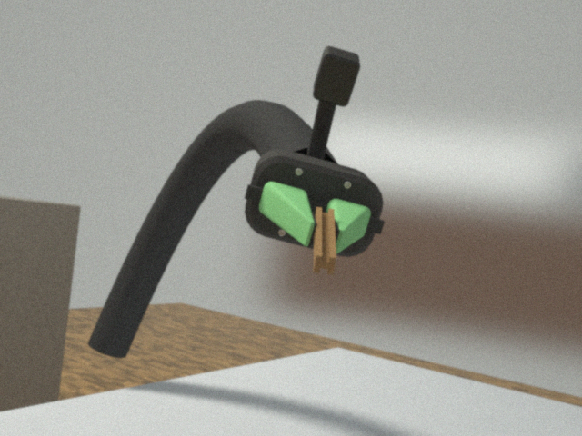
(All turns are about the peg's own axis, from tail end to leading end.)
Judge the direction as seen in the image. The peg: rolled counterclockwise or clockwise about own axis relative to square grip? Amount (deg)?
counterclockwise, 9 degrees
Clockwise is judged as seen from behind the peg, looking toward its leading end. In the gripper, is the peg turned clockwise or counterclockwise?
clockwise
